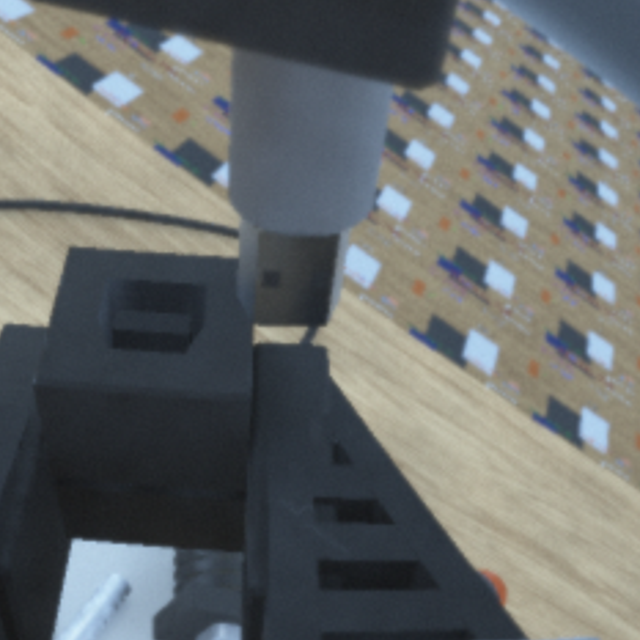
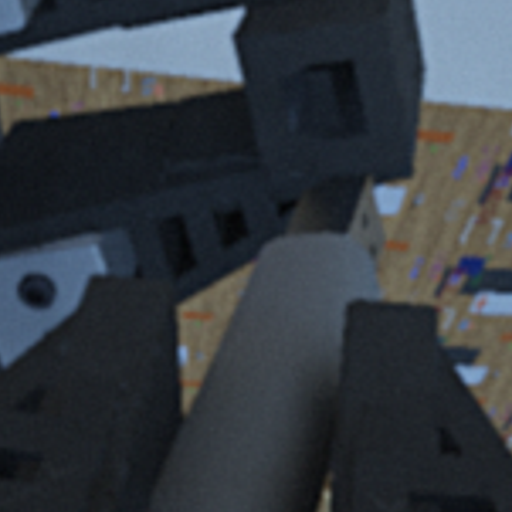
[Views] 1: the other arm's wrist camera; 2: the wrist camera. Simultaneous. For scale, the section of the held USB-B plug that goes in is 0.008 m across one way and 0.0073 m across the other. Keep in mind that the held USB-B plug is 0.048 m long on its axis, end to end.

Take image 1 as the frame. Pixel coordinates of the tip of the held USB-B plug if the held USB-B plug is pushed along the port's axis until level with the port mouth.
(286, 318)

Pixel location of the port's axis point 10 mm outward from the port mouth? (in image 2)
(309, 149)

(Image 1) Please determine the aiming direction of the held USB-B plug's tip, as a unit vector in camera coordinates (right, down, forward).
[-0.08, 0.78, 0.62]

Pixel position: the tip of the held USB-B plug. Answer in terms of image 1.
(288, 292)

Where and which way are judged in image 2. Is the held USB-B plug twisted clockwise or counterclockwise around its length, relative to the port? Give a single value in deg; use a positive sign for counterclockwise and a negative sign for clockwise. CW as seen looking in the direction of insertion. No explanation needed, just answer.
2

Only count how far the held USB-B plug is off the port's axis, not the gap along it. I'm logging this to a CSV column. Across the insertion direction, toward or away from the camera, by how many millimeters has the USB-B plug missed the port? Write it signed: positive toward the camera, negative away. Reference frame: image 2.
-10

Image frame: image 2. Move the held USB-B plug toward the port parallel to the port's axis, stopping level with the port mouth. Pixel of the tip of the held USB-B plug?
(348, 193)

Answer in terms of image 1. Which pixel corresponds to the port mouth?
(151, 315)

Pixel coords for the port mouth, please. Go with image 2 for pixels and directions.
(323, 102)

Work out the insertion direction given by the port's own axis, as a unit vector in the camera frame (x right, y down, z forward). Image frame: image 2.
[0.03, -0.40, 0.92]

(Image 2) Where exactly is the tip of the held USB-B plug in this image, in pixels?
(344, 208)

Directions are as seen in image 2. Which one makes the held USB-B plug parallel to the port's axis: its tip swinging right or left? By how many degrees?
left, 4 deg

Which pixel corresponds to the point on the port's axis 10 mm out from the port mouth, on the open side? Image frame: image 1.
(147, 221)

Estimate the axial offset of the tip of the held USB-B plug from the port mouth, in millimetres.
3 mm

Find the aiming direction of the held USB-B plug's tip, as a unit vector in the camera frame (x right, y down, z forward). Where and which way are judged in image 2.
[0.12, -0.40, 0.91]

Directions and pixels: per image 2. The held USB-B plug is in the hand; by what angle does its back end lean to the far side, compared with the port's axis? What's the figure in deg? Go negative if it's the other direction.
2

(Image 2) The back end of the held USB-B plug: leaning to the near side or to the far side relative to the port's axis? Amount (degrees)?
far side, 2 deg

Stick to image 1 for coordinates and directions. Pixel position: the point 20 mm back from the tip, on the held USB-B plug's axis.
(308, 89)
